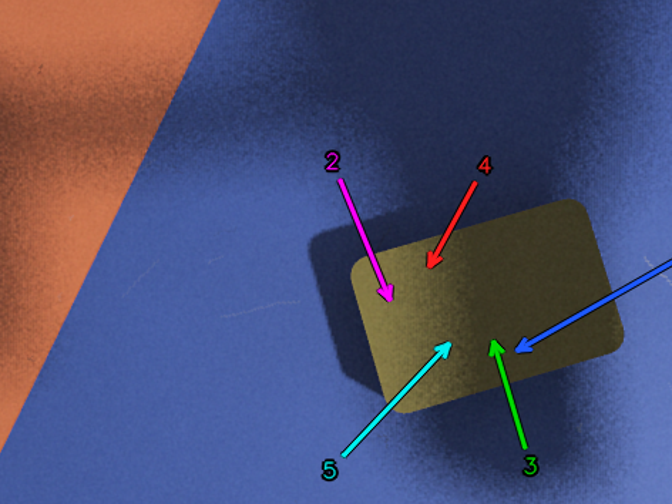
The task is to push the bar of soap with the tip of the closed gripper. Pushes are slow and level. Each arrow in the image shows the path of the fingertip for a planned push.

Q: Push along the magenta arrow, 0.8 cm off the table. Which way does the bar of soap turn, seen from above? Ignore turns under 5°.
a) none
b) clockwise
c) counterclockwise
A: c
